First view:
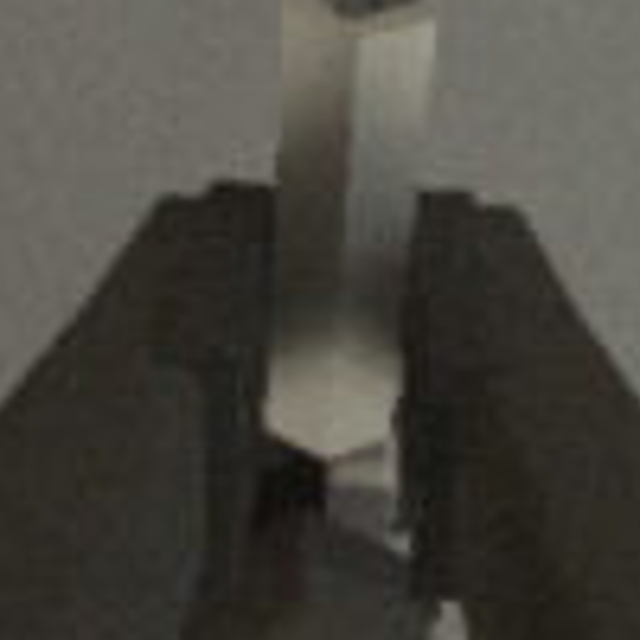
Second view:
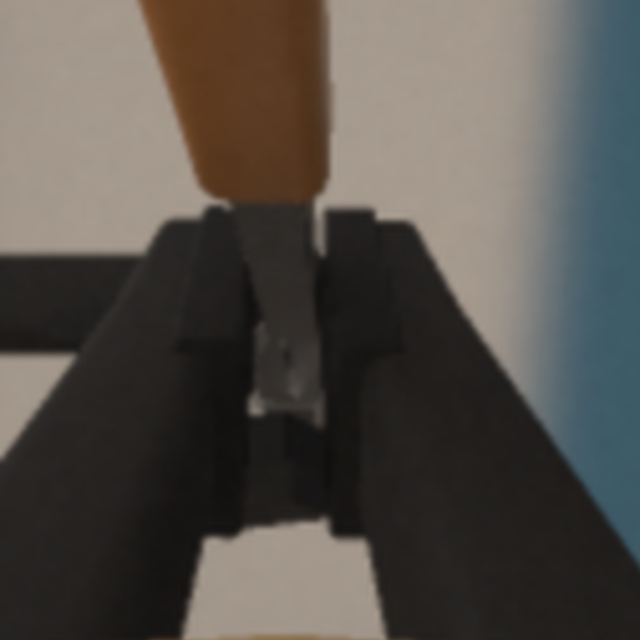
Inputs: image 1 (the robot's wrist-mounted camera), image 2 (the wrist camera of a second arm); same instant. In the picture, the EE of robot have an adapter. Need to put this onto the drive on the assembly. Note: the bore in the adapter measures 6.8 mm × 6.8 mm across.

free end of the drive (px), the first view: (364, 448)
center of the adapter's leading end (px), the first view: (329, 406)
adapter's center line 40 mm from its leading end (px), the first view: (356, 56)
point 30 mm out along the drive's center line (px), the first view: (388, 215)
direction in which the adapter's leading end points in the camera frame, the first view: [-0.09, 0.75, 0.65]
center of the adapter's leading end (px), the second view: (289, 359)
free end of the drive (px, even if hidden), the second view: (294, 316)
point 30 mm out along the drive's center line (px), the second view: (303, 371)
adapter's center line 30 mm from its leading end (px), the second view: (299, 406)
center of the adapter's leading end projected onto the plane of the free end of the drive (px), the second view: (286, 347)
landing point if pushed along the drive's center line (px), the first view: (325, 452)

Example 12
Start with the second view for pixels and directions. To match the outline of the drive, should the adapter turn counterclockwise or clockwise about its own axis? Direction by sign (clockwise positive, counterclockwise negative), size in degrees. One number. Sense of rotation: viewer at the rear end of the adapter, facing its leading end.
29.3

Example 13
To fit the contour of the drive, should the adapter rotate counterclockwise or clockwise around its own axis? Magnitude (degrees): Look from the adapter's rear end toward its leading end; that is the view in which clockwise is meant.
clockwise, 29.3°

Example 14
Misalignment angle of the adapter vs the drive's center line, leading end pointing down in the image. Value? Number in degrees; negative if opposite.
0.0

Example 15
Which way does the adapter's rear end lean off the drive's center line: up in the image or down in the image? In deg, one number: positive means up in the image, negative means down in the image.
0.0

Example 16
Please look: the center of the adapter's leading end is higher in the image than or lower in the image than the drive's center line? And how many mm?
lower, 3.6 mm

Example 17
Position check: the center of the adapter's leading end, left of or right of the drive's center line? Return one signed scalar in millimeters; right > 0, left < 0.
-0.9

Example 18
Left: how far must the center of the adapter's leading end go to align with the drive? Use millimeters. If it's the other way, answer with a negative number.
-0.9

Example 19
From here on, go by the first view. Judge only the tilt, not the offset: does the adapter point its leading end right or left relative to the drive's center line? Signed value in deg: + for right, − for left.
0.0
